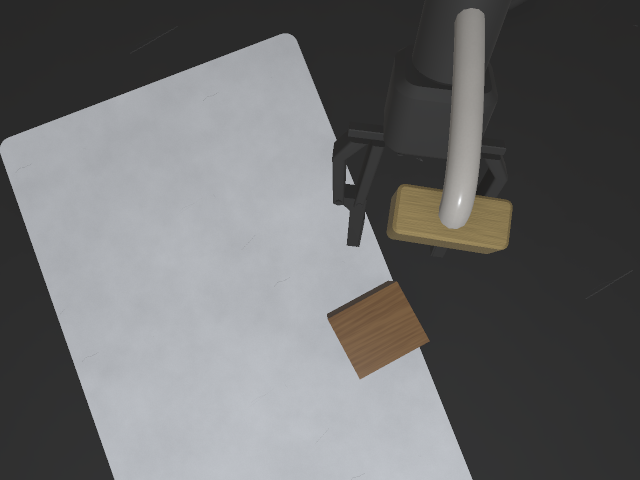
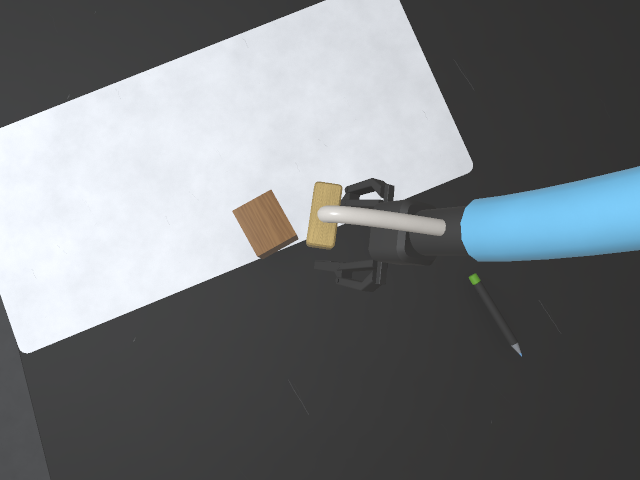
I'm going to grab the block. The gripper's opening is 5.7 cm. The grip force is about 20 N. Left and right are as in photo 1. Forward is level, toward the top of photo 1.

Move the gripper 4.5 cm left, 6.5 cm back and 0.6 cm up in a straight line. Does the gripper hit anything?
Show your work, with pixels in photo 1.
Path of the gripper's tip: [394, 244] to [338, 327]
Height above the table: 3.4 cm to 4.0 cm
After 4.0 cm, a finger hits the block at [403, 297].
Answer: Yes.
